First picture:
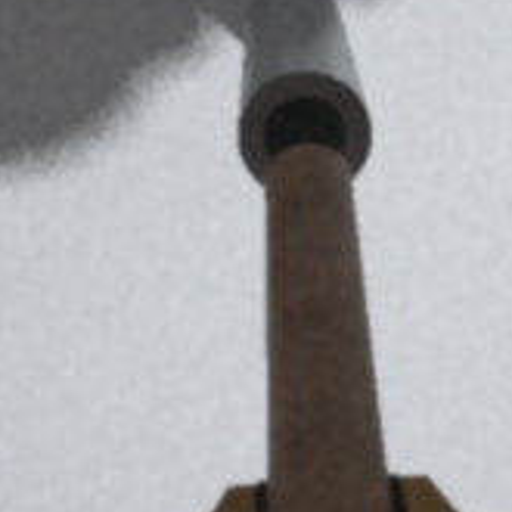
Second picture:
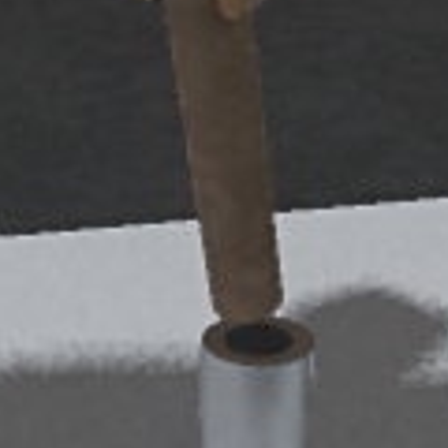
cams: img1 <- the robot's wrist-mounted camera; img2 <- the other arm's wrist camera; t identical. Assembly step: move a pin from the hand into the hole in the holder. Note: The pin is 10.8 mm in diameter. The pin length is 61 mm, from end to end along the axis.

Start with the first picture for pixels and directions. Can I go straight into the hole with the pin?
No. Swing the pin's back end 14° nearer to the camera, pivoting on its tip. Shift the pin 2.9 mm nearer to the camera. Then push it straight in.

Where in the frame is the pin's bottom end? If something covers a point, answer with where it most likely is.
[307, 178]

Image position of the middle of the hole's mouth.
[304, 137]

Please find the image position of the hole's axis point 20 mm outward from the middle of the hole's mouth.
[310, 195]

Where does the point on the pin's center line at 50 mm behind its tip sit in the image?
[329, 501]

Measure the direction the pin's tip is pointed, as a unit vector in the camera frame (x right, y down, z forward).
[-0.01, -0.63, 0.78]

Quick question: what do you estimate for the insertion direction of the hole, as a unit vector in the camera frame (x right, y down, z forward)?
[0.00, -0.43, 0.90]

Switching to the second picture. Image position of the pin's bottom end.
[248, 304]

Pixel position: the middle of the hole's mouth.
[258, 339]

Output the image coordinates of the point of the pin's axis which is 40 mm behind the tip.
[214, 57]

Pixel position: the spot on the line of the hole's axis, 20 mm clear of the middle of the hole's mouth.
[265, 217]

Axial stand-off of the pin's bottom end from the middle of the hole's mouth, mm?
7.0 mm

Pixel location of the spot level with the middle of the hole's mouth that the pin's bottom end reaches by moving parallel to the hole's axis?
[245, 346]

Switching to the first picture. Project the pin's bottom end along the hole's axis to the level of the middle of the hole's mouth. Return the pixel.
[306, 159]

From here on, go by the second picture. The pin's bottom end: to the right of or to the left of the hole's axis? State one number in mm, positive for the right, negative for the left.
-1.8

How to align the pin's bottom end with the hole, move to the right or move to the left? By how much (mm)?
Right, 1.8 mm
